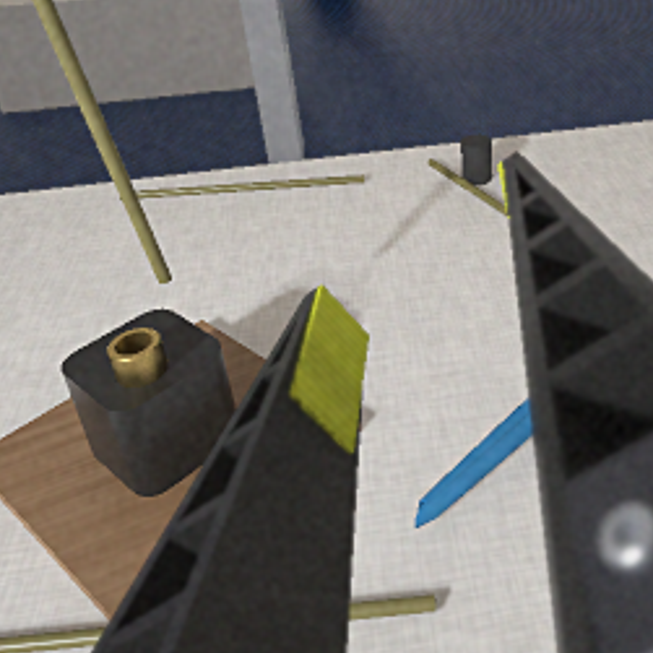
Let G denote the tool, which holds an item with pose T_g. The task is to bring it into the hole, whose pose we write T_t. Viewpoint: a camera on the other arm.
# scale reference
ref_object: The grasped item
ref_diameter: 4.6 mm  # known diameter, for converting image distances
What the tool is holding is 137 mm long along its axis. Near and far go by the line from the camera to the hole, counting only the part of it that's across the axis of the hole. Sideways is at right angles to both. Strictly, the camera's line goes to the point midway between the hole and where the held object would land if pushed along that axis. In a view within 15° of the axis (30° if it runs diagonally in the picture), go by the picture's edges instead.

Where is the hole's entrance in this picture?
(133, 343)
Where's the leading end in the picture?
(165, 279)
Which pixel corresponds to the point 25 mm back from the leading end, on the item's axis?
(138, 219)
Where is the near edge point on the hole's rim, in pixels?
(136, 353)
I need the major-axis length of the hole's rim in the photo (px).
39
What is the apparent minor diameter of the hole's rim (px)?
21
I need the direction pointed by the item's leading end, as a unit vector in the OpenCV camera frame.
[0.12, 0.81, 0.58]
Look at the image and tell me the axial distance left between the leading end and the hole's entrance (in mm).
12.3
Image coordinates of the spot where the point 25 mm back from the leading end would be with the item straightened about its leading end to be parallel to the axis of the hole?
(147, 213)
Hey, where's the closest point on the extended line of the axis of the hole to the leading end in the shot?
(124, 312)
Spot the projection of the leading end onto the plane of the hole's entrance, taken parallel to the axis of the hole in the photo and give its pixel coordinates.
(173, 309)
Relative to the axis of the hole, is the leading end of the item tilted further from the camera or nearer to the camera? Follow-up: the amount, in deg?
4 degrees further
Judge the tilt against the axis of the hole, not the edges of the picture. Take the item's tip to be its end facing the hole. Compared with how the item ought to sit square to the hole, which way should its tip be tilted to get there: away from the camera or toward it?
Toward it
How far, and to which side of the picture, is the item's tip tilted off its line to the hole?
7° to the right
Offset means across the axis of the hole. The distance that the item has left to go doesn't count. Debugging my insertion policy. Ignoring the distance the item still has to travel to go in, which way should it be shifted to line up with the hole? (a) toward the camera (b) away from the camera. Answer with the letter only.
a
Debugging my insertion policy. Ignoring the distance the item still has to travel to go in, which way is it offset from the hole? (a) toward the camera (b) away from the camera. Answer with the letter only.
b
